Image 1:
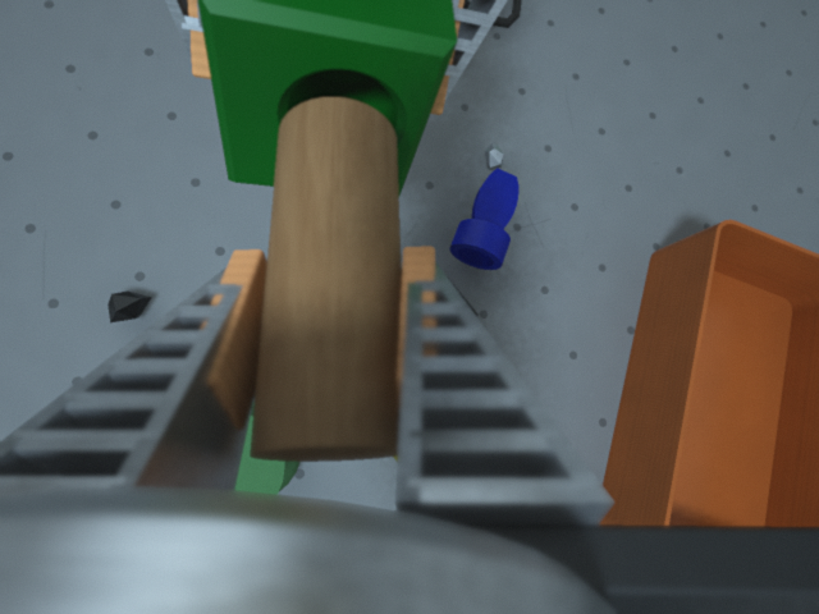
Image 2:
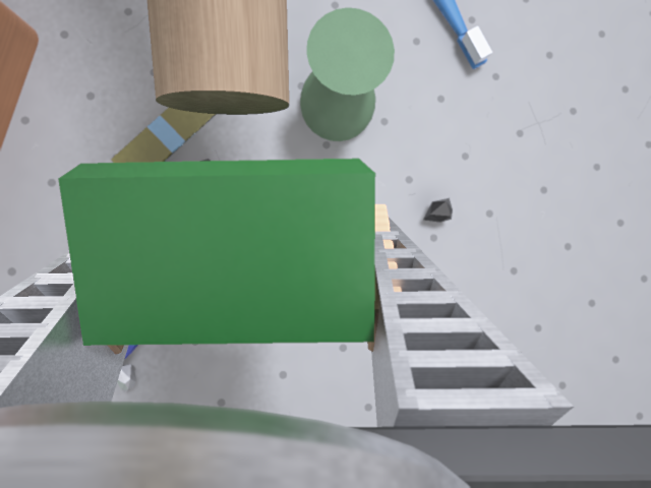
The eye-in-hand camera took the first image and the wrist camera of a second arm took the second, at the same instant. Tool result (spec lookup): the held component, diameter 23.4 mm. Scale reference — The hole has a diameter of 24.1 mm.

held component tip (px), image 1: (338, 143)
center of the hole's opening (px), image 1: (343, 123)
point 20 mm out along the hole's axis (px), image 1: (342, 198)
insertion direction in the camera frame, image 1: [-0.05, -0.92, 0.38]
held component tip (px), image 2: (225, 104)
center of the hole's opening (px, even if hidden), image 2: (229, 164)
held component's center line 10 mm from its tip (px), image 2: (222, 45)
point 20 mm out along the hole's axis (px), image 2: (222, 58)
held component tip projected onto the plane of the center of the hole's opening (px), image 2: (229, 163)
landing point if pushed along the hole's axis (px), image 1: (339, 103)
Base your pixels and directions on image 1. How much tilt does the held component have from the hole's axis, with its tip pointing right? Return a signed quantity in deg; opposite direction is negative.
1
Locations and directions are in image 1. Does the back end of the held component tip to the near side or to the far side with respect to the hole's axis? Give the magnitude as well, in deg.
0°
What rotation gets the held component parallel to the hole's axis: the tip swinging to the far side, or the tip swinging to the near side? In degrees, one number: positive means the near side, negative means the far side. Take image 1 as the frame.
0
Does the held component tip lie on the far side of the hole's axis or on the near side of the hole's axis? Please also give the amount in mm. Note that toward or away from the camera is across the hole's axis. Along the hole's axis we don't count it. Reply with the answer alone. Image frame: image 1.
5 mm to the near side
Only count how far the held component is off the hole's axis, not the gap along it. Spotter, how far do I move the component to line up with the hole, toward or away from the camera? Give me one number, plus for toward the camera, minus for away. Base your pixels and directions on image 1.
-5 mm
